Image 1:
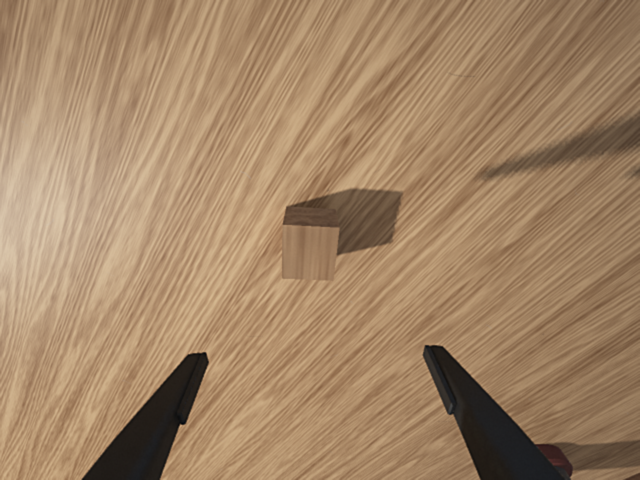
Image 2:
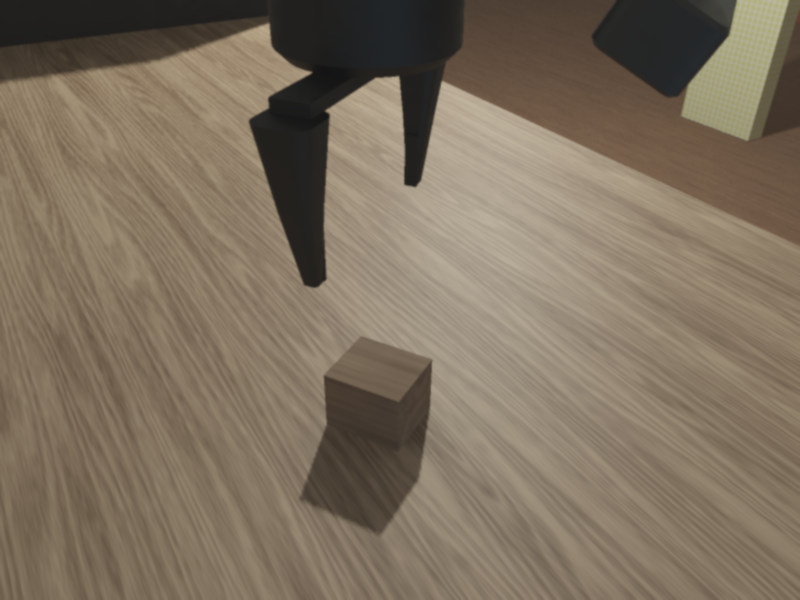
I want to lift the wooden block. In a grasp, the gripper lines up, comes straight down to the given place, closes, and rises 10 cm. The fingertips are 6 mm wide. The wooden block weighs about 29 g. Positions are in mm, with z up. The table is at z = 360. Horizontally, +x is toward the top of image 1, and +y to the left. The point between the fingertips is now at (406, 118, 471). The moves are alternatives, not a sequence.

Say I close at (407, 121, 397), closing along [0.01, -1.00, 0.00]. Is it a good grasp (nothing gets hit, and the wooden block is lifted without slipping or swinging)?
No

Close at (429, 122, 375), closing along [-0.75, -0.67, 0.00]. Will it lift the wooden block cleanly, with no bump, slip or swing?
No

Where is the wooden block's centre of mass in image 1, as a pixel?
(309, 242)

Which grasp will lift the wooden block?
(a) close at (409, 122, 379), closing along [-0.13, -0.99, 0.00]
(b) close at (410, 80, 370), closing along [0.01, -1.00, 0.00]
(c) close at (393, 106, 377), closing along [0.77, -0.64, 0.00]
(a)

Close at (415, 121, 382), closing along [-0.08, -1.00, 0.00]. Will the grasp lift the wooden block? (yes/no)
yes

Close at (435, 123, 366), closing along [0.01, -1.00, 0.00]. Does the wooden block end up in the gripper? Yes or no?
No

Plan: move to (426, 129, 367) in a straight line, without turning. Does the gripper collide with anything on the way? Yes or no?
No

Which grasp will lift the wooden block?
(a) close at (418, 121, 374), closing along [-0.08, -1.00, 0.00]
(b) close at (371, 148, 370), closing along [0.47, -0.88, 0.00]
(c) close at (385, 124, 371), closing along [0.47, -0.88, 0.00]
(a)

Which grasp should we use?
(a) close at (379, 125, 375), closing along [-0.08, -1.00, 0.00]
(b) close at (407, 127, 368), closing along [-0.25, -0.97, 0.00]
(b)
